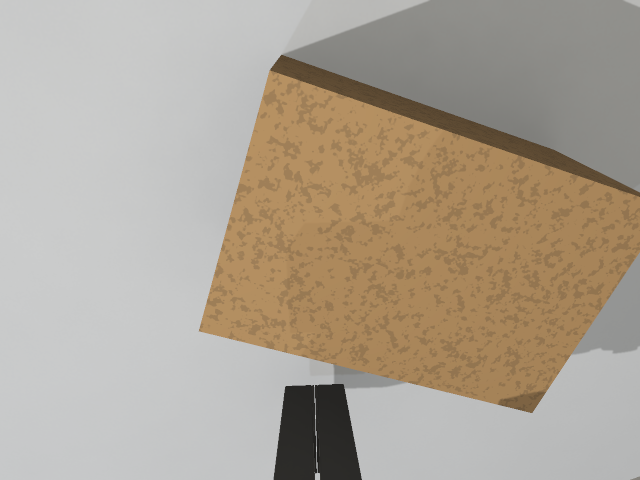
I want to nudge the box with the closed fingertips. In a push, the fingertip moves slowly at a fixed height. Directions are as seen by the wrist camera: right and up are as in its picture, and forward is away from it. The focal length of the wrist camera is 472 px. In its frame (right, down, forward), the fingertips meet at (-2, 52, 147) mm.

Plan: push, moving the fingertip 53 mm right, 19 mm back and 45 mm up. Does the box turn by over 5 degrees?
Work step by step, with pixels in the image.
The push goes from (315, 405) to (508, 264).
In the image, it goes mostly right.
The center of mass is at (402, 227). Projected to the push's height, it's at (394, 211).
The push's line passes below the center of mass.
Pushing right, below the center of mass, turns it counterclockwise.
Answer: Yes.

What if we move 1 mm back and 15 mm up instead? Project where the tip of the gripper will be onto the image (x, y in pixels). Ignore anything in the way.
(315, 357)

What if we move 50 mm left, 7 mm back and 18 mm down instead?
(146, 476)

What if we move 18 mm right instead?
(374, 405)

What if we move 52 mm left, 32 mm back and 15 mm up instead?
(100, 389)

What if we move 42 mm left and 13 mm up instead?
(181, 363)
